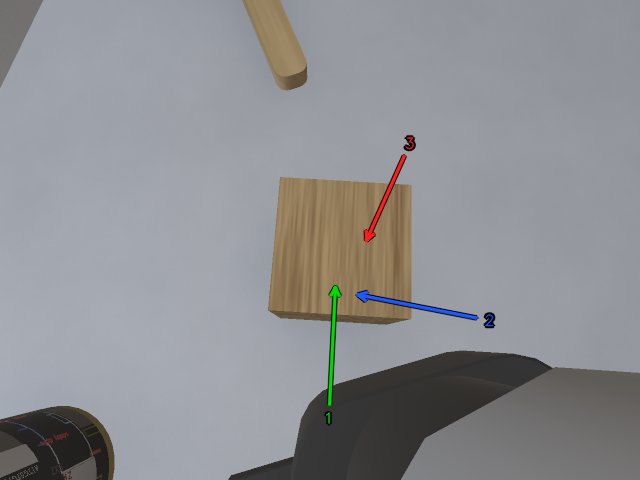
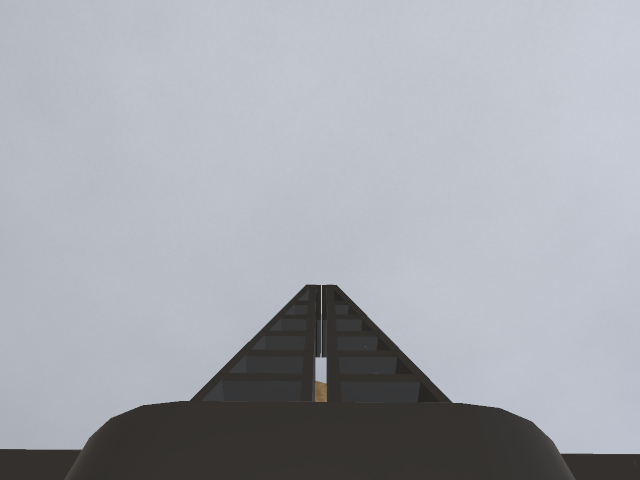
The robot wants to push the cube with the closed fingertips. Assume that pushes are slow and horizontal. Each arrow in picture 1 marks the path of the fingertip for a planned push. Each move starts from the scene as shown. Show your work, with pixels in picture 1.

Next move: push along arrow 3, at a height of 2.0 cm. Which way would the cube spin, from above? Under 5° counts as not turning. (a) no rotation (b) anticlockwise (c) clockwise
Center of mass: (338, 258)
Path: (404, 156) to (366, 239)
Looking along the push, its line passes 0.8 cm left of the center of mass.
Pushing on the left turns it clockwise.
Answer: c

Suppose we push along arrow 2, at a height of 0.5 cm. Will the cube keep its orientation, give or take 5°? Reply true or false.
Center of mass: (338, 258)
Path: (476, 317) to (358, 294)
Looking along the push, its line passes 1.1 cm left of the center of mass.
Pushing on the left turns it clockwise.
Answer: false
